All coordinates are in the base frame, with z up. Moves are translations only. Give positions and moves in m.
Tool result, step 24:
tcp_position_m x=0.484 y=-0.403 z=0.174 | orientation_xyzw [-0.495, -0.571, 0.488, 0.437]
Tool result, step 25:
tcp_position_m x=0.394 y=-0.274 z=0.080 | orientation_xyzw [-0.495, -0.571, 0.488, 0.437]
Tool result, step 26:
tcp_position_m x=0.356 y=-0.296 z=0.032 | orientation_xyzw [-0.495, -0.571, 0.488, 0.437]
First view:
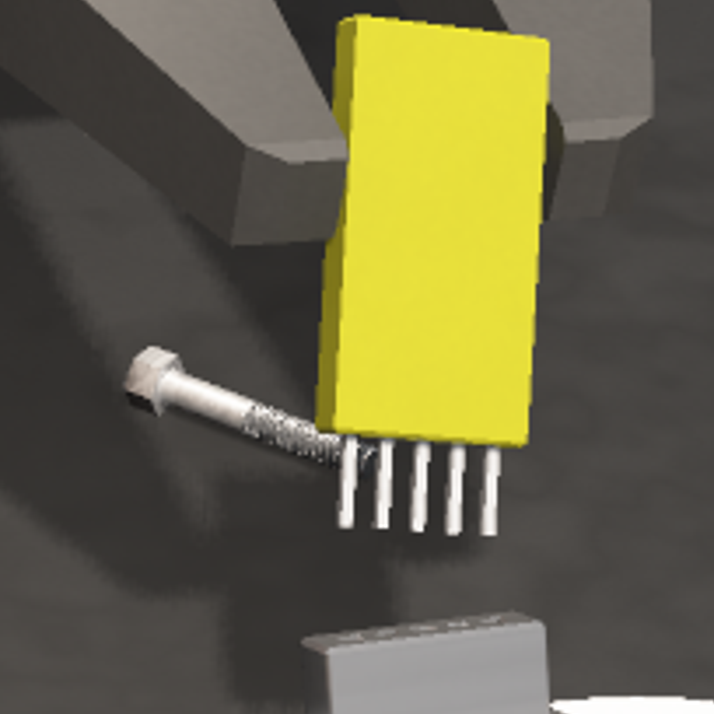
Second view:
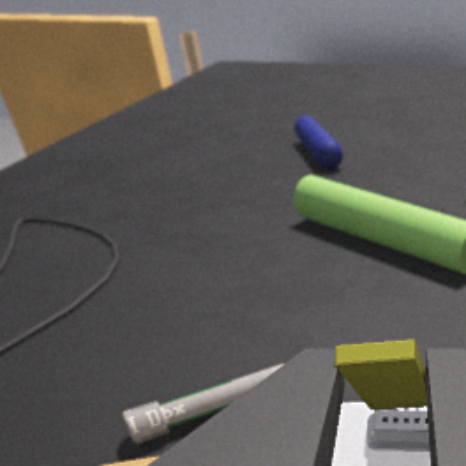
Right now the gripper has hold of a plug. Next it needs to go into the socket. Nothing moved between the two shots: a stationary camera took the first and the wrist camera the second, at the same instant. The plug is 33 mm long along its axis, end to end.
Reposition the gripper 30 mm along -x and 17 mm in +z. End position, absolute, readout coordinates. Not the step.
x=0.326 y=-0.296 z=0.049
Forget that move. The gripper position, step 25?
x=0.394 y=-0.274 z=0.080
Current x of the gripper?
0.356 m
